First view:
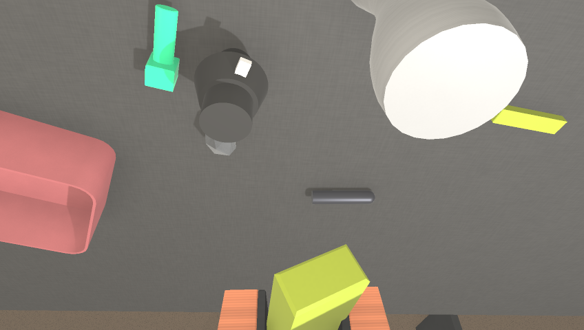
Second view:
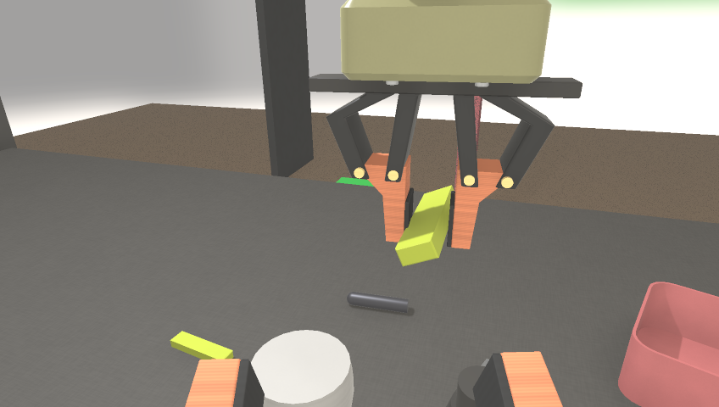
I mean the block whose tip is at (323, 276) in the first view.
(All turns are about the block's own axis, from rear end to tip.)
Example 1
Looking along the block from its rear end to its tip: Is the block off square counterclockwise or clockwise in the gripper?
Clockwise
